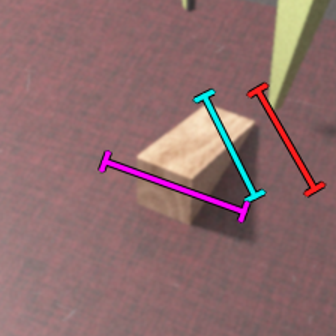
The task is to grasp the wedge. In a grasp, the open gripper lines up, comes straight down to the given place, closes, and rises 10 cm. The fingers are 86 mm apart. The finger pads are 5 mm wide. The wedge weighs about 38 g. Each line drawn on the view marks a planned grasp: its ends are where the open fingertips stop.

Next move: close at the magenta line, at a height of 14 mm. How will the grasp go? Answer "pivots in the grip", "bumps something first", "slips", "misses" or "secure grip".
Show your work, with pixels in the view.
Open fingertips: [105, 161] and [243, 211]
Way in: clear.
The fingers overlap it by 22 mm from their tips.
Width at the pads: 32 mm
Once gripped, the pads press on it head-on.
Weight: about 38 g
Center of mass: [189, 161], 22 mm horizontally from the middle of where it's gripped
The pads can hold that.
Answer: secure grip
